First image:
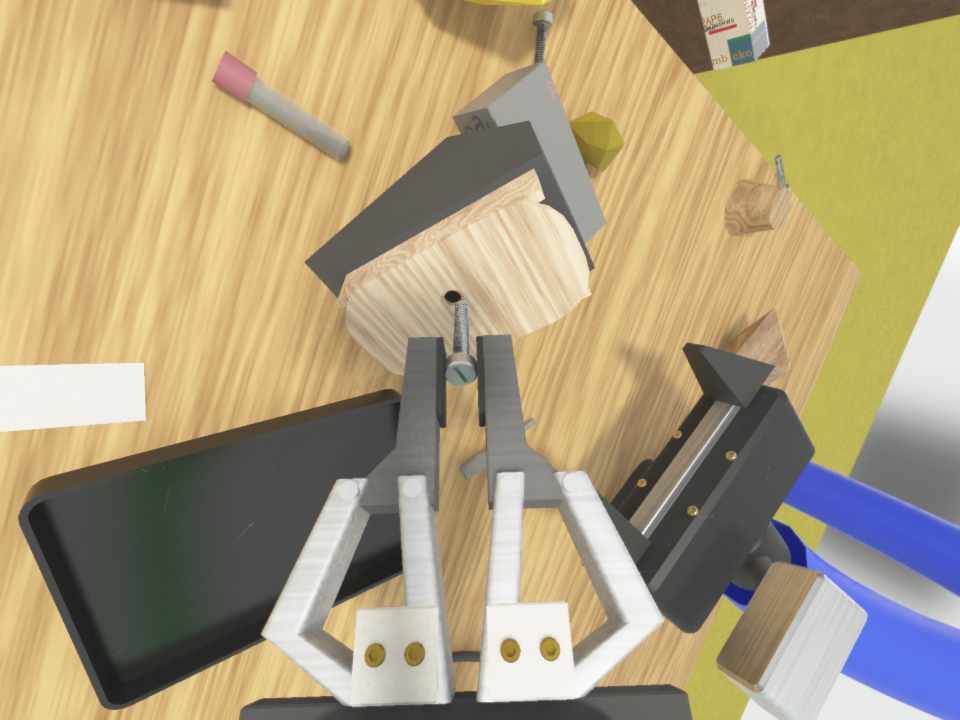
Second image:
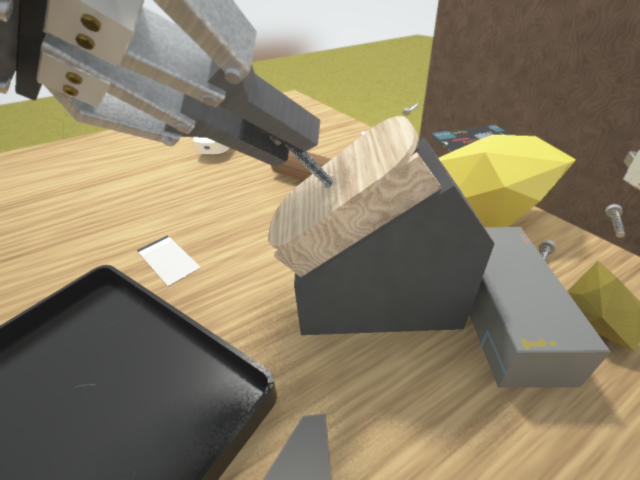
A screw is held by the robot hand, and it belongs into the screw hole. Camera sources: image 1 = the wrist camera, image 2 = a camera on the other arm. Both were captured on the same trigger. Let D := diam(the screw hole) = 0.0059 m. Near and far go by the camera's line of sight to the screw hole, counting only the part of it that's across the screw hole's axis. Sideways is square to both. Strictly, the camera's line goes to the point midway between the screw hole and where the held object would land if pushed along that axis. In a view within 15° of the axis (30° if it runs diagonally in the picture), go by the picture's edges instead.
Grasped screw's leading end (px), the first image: [461, 306]
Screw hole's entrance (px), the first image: [452, 300]
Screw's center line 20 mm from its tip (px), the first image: [461, 343]
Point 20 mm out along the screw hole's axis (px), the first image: [451, 336]
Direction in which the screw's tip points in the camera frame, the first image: [-0.02, -0.65, 0.76]
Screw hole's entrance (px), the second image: [327, 182]
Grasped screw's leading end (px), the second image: [330, 184]
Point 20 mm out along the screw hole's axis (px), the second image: [298, 152]
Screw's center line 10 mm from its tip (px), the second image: [315, 169]
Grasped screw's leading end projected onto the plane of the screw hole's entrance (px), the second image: [330, 184]
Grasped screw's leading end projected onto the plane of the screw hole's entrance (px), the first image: [461, 305]

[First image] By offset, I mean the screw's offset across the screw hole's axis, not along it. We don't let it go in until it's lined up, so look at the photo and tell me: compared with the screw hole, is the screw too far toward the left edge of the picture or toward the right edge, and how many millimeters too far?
Toward the right edge, 3.2 mm

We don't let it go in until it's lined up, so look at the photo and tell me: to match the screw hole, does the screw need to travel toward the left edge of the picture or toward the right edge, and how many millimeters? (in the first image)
Toward the left edge, 3.2 mm

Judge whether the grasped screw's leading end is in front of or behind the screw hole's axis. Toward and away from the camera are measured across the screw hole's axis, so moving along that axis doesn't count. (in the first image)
Behind

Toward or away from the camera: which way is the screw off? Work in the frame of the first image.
Away from the camera

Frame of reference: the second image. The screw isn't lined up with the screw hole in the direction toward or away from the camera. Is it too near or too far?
Too near

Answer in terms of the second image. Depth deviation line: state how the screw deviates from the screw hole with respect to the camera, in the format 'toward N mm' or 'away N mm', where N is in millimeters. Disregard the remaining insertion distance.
toward 3.9 mm
